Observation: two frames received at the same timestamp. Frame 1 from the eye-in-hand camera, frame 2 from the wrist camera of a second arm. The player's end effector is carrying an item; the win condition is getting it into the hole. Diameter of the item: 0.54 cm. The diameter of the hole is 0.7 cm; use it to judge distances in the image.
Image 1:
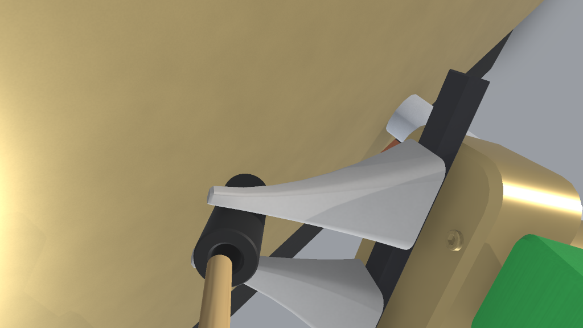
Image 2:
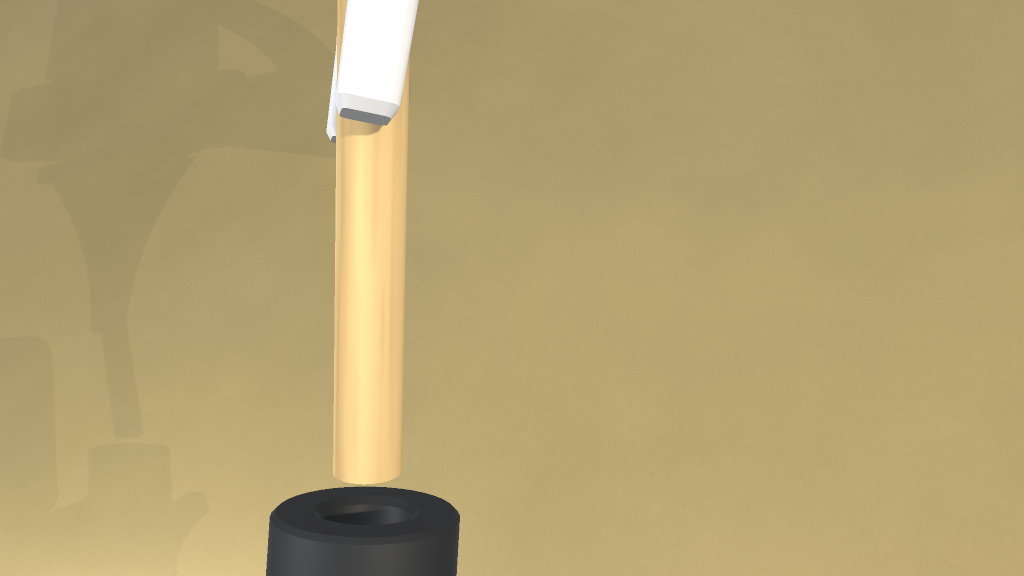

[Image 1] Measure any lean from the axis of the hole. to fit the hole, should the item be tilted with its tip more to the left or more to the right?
right
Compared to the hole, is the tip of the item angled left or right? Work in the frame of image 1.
Left.
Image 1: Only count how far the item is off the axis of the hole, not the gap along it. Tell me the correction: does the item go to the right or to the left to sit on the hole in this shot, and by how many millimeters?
To the right, 1 millimeter
